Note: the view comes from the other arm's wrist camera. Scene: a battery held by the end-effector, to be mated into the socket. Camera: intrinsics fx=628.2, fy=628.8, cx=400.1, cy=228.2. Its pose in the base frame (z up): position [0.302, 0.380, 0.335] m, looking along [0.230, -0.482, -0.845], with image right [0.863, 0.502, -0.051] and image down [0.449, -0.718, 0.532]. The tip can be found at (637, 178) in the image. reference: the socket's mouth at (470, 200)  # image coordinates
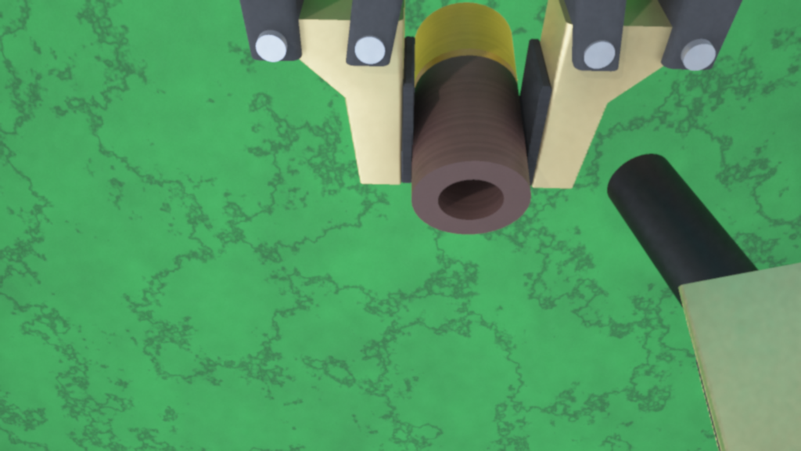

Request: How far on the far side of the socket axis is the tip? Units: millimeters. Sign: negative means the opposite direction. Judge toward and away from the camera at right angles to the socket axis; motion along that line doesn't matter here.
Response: -1.9
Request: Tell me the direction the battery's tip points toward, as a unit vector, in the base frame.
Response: [-0.30, 0.04, -0.95]
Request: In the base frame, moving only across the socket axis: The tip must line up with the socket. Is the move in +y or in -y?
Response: -y
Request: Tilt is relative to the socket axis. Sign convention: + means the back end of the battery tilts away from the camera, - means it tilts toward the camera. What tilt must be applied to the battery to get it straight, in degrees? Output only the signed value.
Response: +8
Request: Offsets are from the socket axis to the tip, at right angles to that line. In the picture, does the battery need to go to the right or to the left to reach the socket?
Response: It needs to go to the left.
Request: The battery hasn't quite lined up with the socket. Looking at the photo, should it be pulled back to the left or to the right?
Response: It should be pulled back to the left.
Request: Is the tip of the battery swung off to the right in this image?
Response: No.
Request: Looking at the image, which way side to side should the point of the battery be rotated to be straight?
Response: Right
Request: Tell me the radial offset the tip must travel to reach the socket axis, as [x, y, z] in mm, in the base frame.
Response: [-18.2, -20.3, -2.8]
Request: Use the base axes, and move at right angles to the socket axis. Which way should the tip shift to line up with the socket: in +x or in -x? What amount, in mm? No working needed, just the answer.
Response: -x, 18.2 mm
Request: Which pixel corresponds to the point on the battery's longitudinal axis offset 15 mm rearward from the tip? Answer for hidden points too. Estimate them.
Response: (685, 243)
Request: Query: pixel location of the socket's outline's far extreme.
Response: (476, 219)
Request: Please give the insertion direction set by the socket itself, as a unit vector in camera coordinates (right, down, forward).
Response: [0.02, -0.82, 0.58]
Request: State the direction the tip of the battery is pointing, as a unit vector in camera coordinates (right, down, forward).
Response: [-0.19, -0.67, 0.72]
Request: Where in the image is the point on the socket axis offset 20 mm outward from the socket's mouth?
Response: (475, 301)
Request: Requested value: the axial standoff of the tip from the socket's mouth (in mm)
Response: 2.2 mm
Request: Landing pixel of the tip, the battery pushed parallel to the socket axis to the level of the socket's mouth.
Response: (634, 168)
